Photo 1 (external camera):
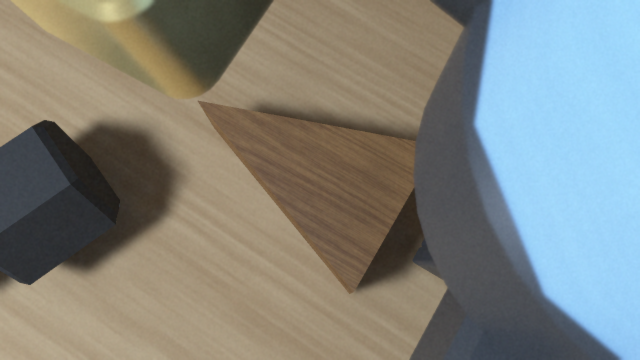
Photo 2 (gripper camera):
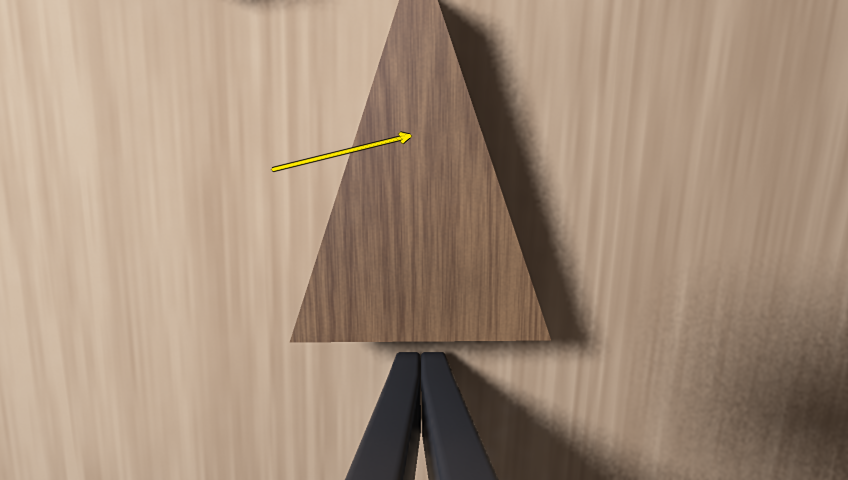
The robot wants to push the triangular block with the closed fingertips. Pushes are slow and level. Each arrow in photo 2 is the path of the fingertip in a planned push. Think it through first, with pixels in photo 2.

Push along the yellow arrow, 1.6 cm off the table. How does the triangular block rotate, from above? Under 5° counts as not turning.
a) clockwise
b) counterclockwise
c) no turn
Center of mass: [419, 210]
Path: [273, 169] to [409, 135]
Looking along the push, its line passes 2.1 cm left of the center of mass.
Pushing on the left turns it clockwise.
Answer: a
